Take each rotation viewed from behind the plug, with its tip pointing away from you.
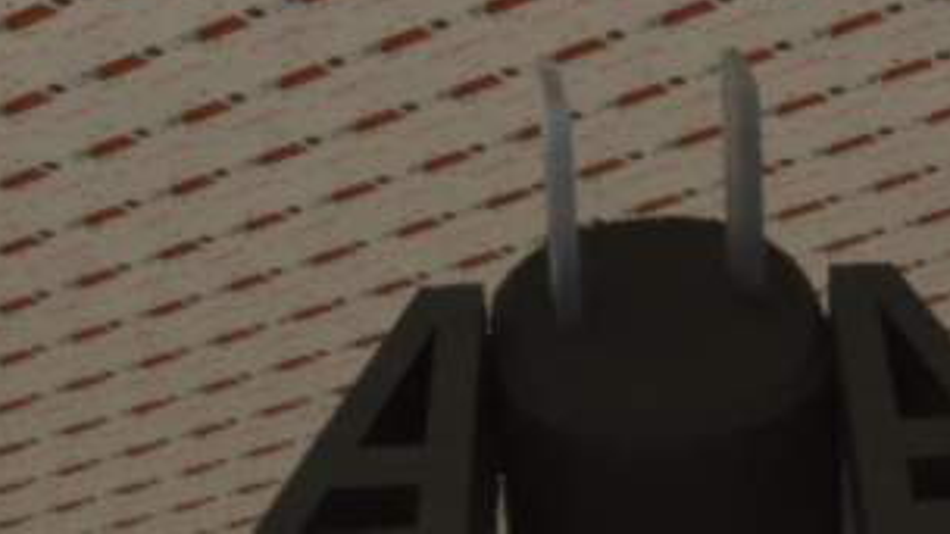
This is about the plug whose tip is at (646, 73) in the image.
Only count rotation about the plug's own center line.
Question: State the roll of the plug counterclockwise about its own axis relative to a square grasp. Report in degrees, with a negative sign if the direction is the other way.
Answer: -8.4
